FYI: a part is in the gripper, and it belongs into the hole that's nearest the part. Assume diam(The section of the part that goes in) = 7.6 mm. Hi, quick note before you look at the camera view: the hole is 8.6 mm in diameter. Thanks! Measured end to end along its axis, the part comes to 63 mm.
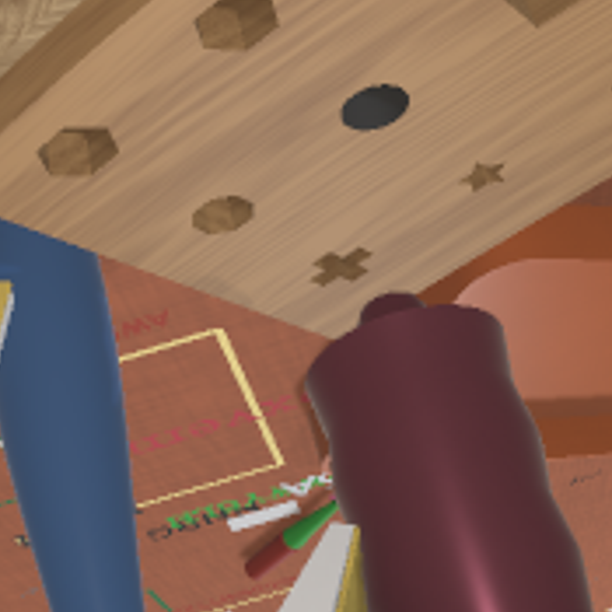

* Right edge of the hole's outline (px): x=409, y=97
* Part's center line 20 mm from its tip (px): x=441, y=477
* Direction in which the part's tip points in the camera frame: [-0.31, -0.87, 0.38]
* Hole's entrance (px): x=375, y=108
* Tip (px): x=389, y=308
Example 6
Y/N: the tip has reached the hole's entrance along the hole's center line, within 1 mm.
No
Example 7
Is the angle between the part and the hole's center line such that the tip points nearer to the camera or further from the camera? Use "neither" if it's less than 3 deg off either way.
neither
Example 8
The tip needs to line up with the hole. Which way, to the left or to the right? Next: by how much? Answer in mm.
Right, 5 mm
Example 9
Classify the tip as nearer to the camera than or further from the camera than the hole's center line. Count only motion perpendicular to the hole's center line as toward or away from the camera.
Nearer
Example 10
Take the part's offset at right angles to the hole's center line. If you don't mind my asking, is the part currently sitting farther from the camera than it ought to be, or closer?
closer
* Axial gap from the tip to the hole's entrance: 30 mm
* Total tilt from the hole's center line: 2 deg
